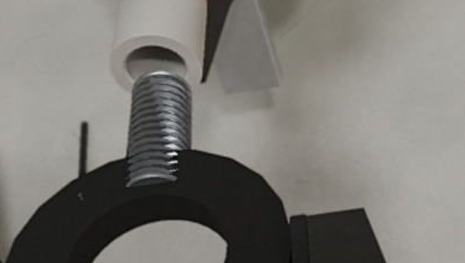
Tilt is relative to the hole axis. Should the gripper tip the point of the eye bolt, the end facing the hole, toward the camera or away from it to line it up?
Toward the camera

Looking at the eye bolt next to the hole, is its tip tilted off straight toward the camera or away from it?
Its tip is tilted off away from the camera.

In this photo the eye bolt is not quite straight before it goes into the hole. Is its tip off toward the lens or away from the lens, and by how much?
Away from the lens, 3°

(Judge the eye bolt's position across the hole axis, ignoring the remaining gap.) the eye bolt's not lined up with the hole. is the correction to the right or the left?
to the left

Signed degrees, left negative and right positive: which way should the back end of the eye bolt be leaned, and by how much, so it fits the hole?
-2°

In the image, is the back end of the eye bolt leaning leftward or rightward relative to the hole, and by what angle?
Rightward, 2°

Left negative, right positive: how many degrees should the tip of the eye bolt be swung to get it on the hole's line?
2°

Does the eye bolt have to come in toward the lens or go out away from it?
out
